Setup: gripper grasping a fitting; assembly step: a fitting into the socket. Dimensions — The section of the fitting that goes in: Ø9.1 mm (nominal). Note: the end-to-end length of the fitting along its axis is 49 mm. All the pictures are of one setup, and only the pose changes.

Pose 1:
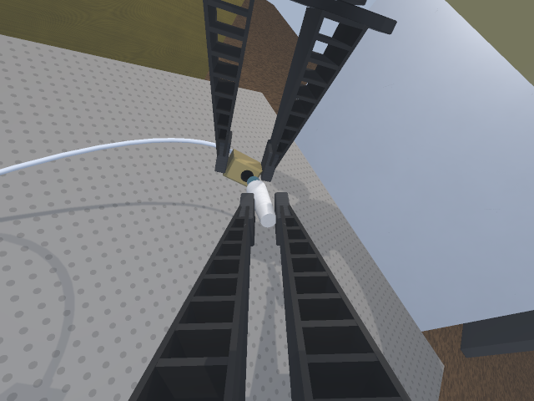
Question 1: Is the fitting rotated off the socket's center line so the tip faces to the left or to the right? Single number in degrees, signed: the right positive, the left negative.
-5
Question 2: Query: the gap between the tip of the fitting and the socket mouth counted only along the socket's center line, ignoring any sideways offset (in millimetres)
4.5 mm

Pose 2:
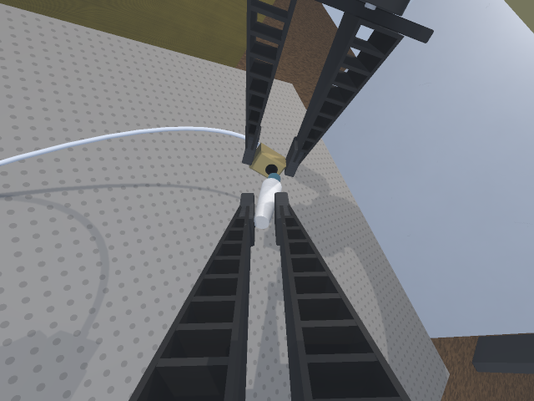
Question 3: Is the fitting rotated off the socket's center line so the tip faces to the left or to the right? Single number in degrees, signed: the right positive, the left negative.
11
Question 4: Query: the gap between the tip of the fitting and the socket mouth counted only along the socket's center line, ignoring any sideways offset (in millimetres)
15.1 mm

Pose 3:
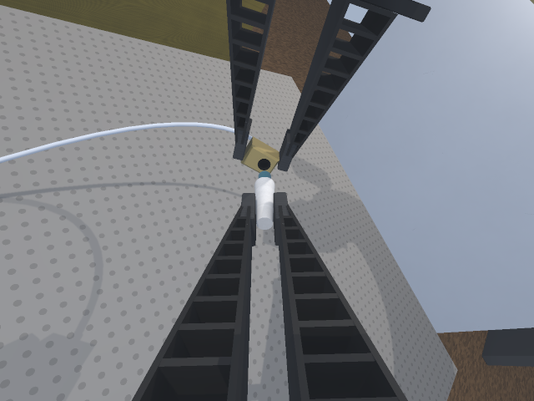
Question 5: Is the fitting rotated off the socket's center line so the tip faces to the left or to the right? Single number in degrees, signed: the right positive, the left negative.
0
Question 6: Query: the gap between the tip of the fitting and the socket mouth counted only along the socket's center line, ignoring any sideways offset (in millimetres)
10.1 mm

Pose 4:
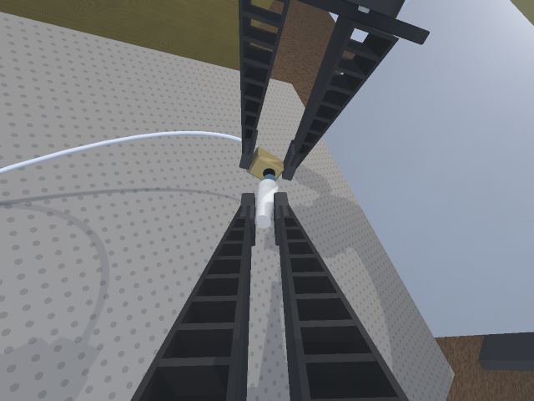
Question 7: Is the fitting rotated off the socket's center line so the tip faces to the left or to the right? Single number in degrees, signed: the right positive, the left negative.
6
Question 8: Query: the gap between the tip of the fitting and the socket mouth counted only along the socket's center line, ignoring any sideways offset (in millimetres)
12.1 mm

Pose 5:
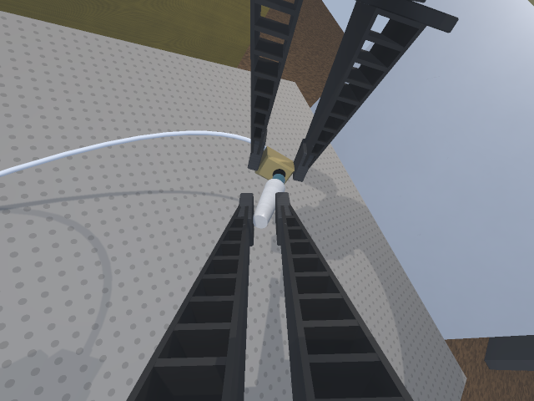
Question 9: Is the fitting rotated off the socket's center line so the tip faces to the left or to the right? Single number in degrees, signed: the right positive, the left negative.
15
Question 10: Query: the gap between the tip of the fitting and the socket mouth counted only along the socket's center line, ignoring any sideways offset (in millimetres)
3.8 mm

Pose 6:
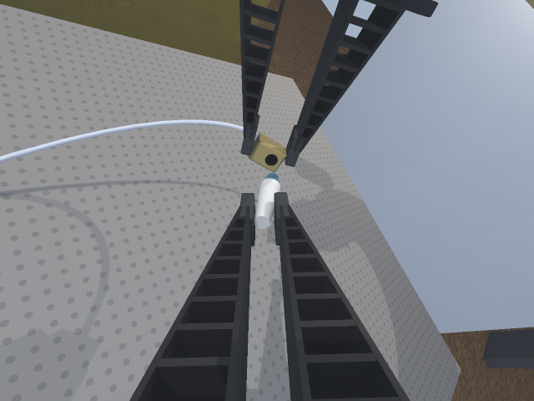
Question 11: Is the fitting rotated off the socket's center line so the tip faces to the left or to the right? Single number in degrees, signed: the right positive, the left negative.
9
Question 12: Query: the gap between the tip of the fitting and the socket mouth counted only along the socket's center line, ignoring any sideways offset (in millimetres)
14.0 mm

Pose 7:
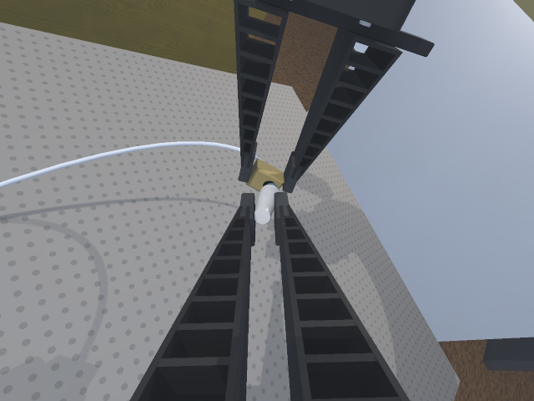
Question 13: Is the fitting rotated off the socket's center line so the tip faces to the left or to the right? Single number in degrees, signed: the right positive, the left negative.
7
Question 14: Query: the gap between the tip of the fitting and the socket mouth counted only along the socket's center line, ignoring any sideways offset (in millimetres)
4.1 mm

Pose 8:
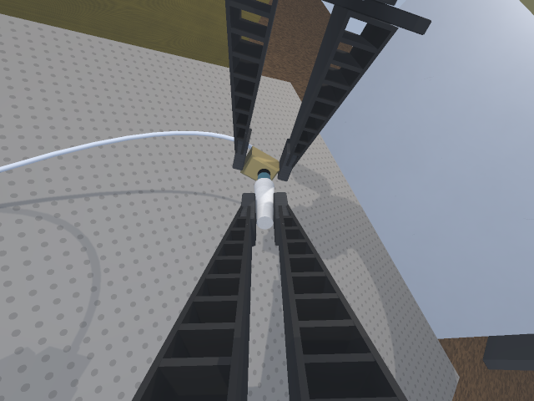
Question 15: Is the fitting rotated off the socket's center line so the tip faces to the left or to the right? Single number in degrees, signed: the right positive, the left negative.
0
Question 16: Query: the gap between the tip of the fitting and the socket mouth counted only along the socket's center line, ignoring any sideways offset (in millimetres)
4.8 mm
